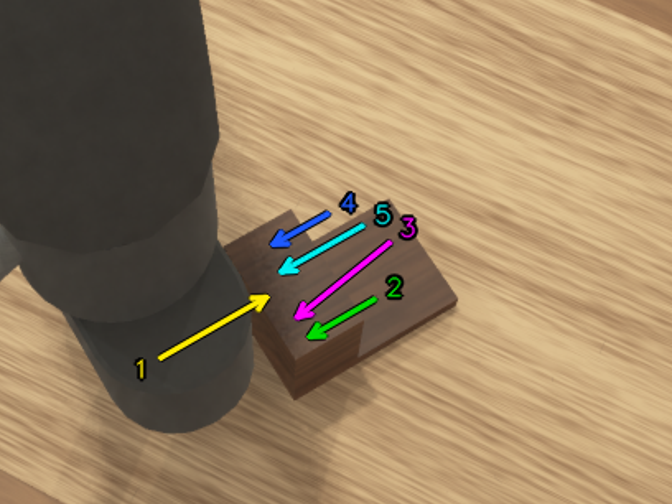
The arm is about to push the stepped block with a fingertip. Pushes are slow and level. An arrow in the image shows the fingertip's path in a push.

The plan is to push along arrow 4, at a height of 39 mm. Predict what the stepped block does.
It slides, and turns counterclockwise by about 20° (seen from above).
